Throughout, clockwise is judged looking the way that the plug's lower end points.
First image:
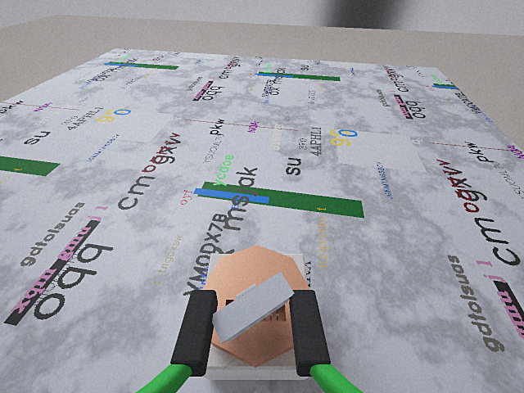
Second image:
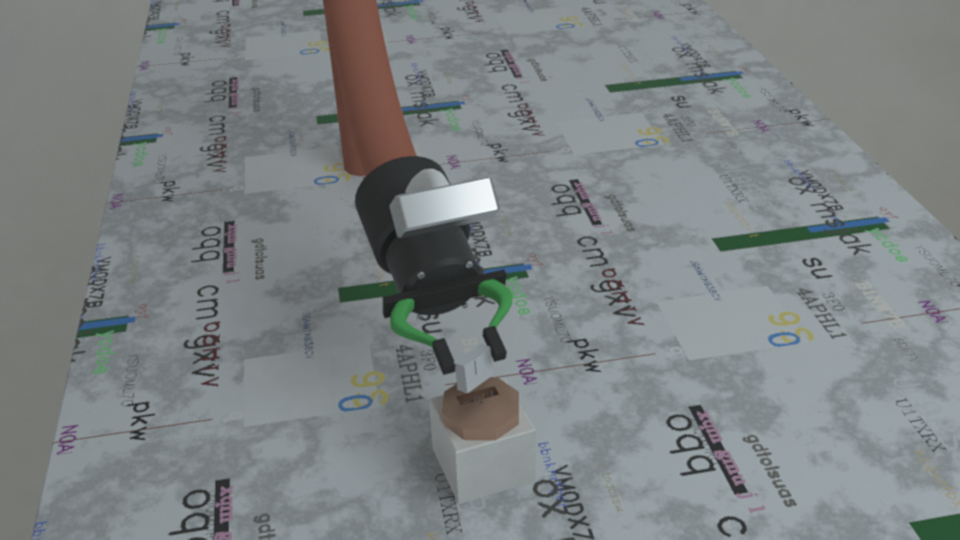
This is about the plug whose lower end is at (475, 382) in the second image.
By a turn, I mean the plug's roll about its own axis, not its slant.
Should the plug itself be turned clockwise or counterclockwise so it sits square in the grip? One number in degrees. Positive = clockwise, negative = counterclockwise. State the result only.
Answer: +31
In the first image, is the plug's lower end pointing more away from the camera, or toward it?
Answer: Away
